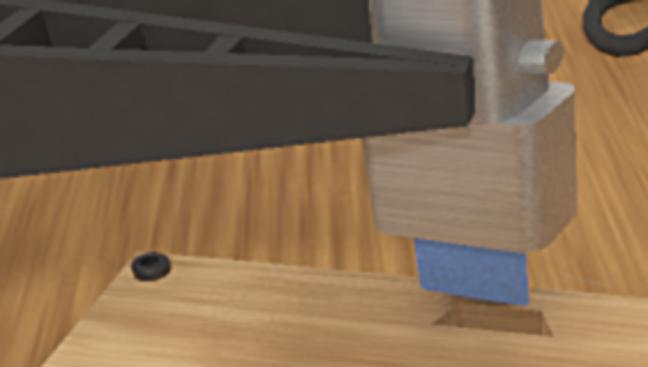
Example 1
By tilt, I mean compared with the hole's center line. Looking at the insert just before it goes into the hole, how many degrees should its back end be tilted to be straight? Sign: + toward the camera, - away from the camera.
+6°

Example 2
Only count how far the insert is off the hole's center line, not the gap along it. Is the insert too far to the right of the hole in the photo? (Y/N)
N

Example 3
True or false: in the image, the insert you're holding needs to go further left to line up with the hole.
False

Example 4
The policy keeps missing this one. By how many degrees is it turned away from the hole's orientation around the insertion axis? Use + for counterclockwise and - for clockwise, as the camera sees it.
-12°

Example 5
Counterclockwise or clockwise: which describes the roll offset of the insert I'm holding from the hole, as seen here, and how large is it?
Clockwise, 12°.

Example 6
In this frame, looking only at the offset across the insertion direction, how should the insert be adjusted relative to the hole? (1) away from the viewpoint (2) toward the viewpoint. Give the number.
2

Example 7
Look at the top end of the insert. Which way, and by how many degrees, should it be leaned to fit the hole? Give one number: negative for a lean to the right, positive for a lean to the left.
-2°

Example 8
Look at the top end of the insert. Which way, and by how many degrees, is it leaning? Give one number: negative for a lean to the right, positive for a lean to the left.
+2°
